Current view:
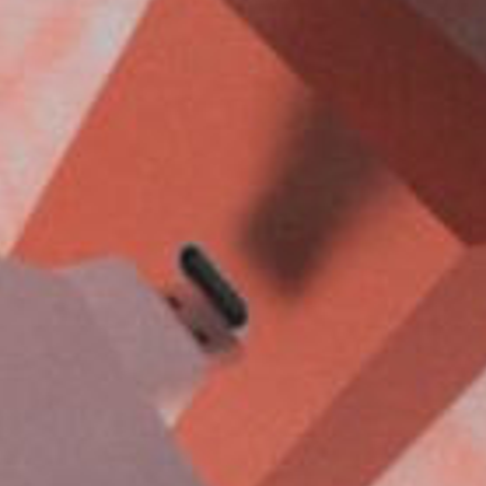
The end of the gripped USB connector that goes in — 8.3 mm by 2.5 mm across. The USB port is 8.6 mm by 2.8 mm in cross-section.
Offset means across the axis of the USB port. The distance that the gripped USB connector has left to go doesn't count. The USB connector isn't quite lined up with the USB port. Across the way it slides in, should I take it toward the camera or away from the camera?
away
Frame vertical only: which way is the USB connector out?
Toward the bottom
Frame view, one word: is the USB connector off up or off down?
down
